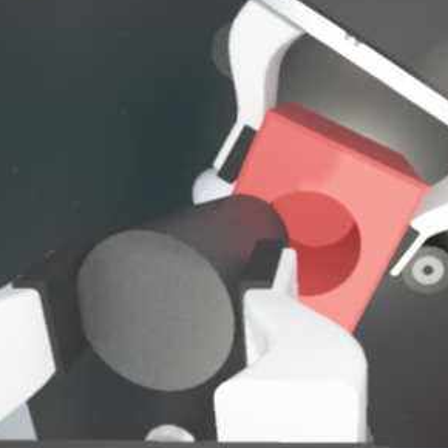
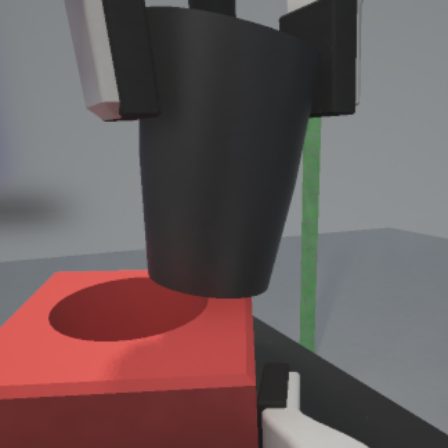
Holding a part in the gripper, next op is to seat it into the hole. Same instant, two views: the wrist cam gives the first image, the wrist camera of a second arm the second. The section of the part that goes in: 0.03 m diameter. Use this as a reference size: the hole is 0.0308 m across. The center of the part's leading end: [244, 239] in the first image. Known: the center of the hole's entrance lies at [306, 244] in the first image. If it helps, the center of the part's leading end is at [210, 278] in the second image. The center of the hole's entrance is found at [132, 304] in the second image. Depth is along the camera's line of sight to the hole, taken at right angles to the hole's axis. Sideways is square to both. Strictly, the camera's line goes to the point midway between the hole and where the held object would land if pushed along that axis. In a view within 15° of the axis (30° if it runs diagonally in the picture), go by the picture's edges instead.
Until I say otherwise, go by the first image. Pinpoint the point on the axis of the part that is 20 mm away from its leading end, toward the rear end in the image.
[211, 265]
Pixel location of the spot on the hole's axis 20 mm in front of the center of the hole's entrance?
[299, 271]
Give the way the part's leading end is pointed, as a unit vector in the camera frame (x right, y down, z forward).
[0.20, -0.23, 0.95]
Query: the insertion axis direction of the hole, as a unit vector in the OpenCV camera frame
[0.01, -0.23, 0.97]
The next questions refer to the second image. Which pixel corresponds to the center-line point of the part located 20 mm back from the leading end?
[219, 181]
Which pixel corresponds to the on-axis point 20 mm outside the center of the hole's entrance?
[114, 206]
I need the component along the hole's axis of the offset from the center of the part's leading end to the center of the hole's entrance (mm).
3.6
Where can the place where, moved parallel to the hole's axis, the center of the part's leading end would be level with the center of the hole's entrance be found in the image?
[211, 293]
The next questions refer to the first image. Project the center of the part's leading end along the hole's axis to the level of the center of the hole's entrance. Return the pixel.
[247, 235]
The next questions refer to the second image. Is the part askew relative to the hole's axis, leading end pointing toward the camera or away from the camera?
toward
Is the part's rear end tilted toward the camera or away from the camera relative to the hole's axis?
away
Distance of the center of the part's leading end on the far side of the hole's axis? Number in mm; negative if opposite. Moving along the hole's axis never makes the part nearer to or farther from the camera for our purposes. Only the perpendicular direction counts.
1.5
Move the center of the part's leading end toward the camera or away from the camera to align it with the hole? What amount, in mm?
1.5 mm toward
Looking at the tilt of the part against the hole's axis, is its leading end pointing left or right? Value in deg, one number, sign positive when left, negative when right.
10
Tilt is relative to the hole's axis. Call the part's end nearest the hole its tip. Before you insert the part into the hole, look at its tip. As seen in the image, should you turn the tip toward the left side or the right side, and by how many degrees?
The right side, 10 degrees
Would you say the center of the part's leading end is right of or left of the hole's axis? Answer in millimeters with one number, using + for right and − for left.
16.4
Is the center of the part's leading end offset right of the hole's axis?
yes
